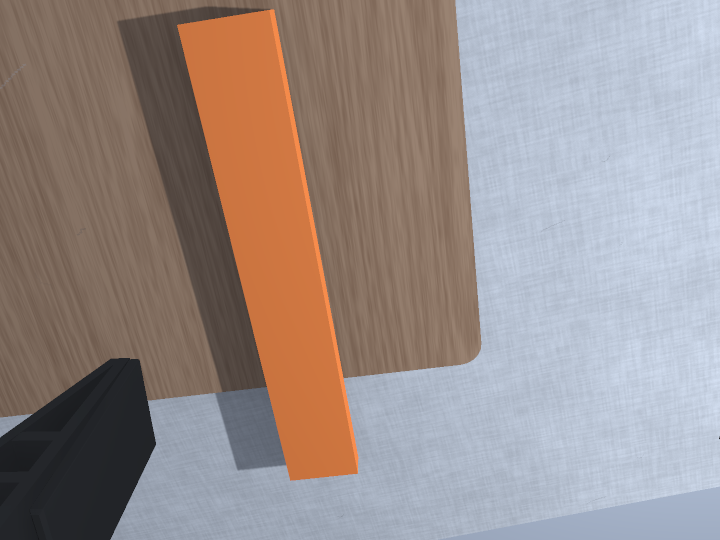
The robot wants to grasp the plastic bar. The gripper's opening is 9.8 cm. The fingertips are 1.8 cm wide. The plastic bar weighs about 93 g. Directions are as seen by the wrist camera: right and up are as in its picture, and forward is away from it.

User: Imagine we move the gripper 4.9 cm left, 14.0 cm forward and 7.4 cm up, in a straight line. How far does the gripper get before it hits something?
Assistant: All the way

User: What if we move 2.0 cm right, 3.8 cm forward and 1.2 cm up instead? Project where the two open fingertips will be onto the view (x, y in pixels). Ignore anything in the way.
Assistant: (290, 313) and (714, 307)

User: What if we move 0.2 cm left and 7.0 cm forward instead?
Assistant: (225, 349) and (571, 344)

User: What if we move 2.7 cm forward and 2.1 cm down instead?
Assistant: (192, 473) and (651, 469)

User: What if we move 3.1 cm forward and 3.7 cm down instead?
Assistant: (196, 537) and (643, 534)
